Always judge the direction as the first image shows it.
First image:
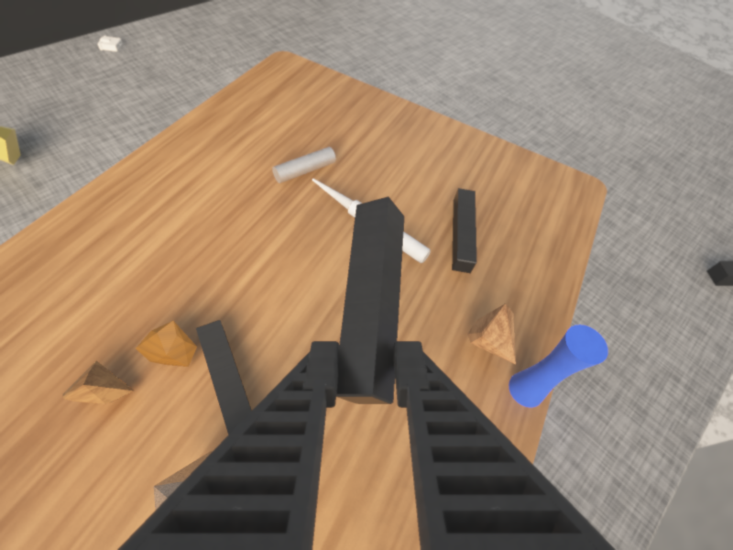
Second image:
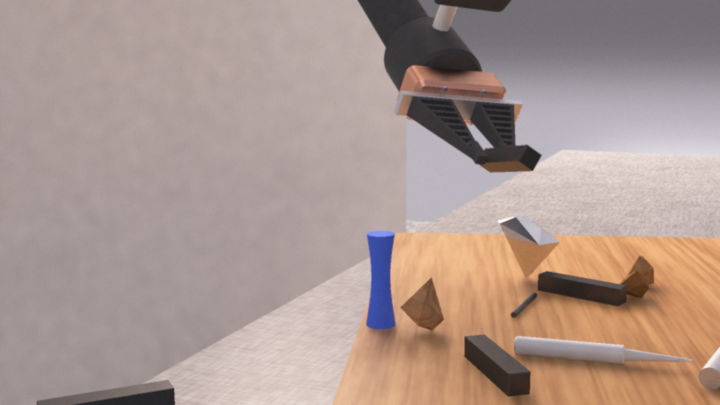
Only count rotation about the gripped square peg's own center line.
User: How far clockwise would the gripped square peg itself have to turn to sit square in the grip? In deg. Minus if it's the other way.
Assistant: 30
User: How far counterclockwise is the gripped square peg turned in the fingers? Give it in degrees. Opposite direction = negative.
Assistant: 30
